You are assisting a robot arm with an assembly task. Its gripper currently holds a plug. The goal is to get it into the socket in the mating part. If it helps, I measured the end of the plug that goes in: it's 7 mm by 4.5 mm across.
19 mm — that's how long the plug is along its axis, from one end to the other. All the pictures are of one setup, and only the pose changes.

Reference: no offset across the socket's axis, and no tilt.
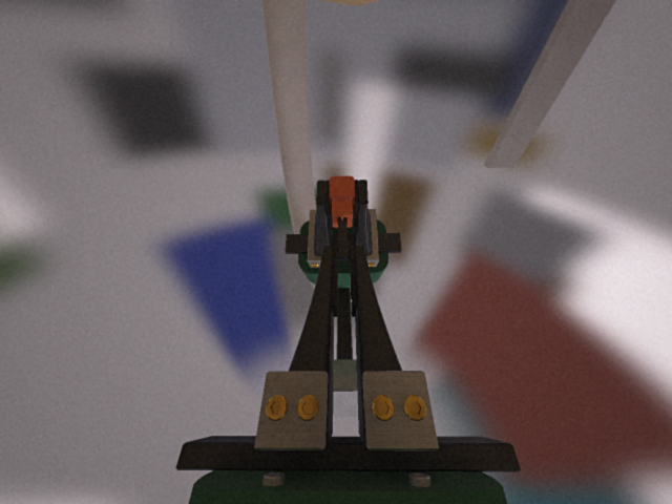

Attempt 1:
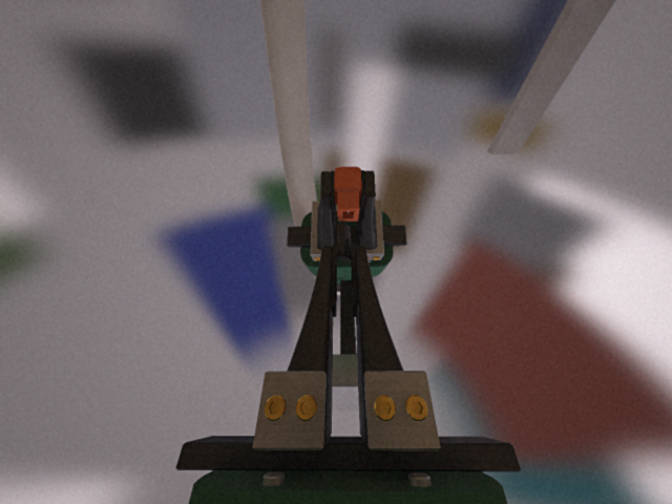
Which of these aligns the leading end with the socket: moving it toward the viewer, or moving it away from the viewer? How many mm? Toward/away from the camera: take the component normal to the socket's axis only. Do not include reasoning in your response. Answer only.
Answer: 5.9 mm toward
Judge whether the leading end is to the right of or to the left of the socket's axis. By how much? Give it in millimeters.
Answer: 2.5 mm left
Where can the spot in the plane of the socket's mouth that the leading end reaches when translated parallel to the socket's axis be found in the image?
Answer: (343, 220)

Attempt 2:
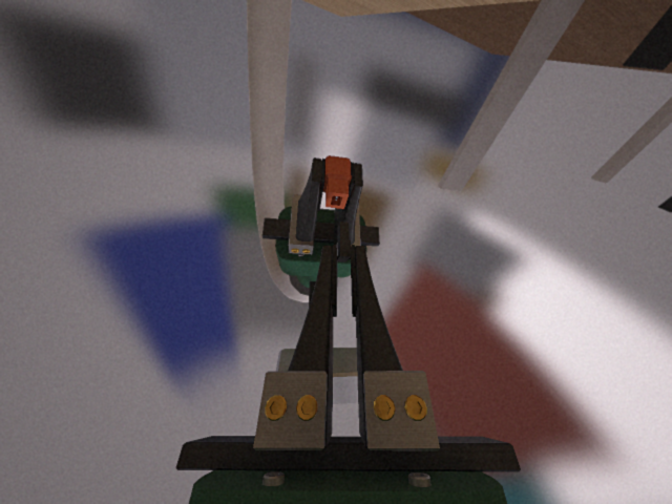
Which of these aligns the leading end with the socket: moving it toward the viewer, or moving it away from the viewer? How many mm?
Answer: 4.1 mm toward
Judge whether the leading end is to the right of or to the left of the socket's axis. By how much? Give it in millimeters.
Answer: 3.3 mm right
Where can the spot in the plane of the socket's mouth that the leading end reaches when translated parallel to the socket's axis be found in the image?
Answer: (342, 205)

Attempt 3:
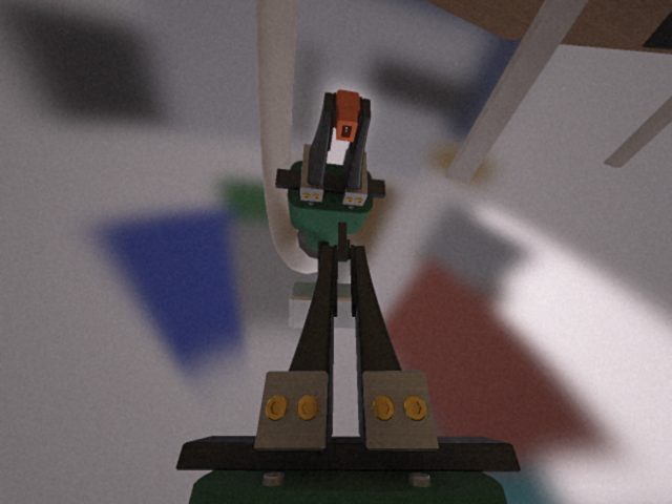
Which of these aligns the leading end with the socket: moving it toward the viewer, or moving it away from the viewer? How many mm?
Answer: 9.0 mm toward
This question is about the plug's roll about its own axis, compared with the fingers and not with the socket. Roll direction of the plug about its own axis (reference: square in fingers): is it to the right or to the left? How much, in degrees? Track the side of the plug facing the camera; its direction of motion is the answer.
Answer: 0 degrees
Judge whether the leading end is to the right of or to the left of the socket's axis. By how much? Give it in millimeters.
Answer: 2.1 mm left
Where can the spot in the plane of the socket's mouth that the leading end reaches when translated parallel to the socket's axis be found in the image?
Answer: (342, 144)

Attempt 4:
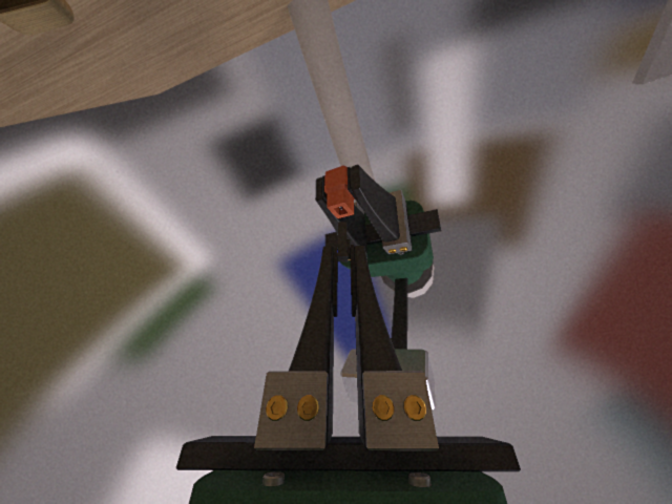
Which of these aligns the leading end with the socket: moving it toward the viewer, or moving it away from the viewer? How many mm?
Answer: 1.4 mm away
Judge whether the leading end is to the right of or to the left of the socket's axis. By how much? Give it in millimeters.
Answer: 0.8 mm right
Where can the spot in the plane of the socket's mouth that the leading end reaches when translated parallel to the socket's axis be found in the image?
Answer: (342, 209)

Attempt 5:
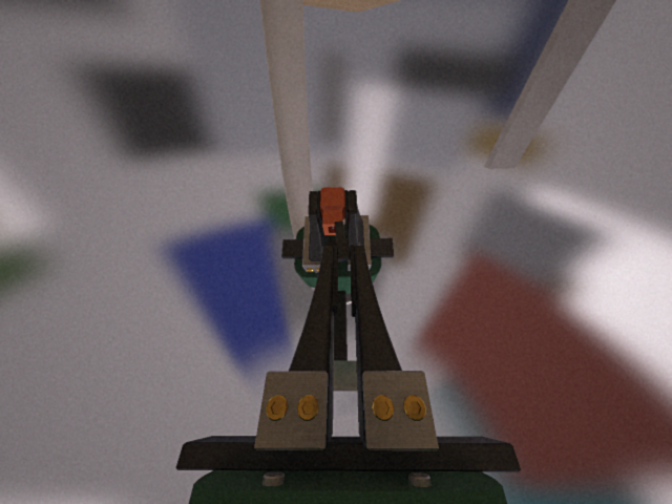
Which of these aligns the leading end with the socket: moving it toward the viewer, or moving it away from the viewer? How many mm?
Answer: 9.8 mm away
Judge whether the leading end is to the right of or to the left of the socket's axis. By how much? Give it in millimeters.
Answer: 3.0 mm right
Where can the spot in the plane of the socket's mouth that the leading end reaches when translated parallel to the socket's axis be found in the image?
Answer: (338, 220)

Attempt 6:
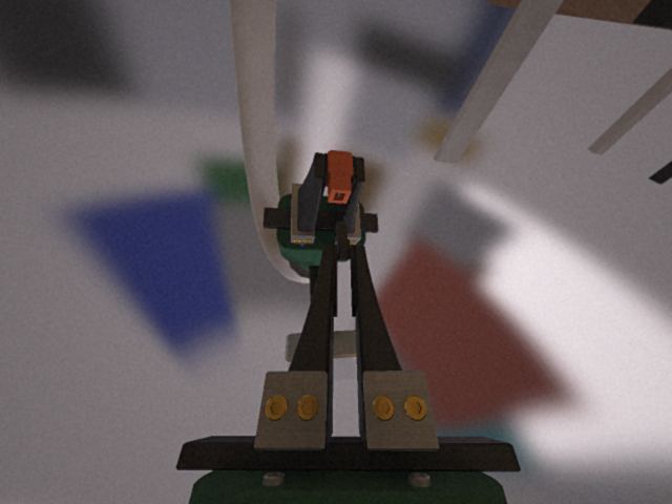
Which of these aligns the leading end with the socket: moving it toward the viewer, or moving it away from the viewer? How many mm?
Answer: 1.3 mm away
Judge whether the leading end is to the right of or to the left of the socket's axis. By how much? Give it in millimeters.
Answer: 0.2 mm right
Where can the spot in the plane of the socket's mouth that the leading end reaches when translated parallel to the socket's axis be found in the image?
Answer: (339, 195)

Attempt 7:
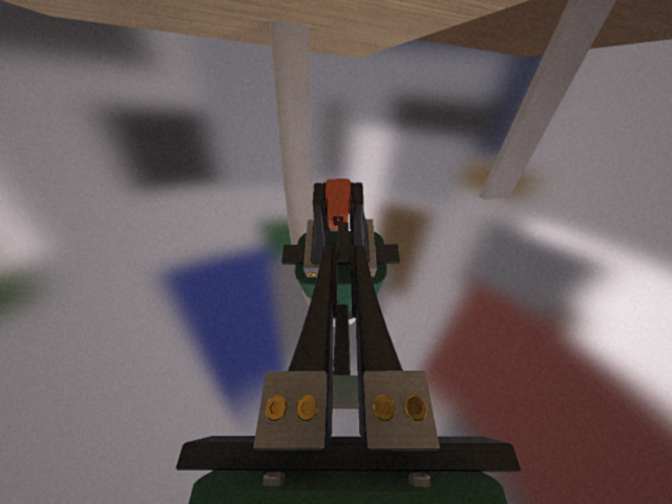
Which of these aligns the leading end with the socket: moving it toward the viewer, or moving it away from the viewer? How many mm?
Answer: 0.3 mm toward
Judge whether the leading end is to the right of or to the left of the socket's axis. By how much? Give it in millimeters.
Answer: 2.4 mm right
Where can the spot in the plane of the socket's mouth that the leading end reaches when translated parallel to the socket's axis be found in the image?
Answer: (342, 221)
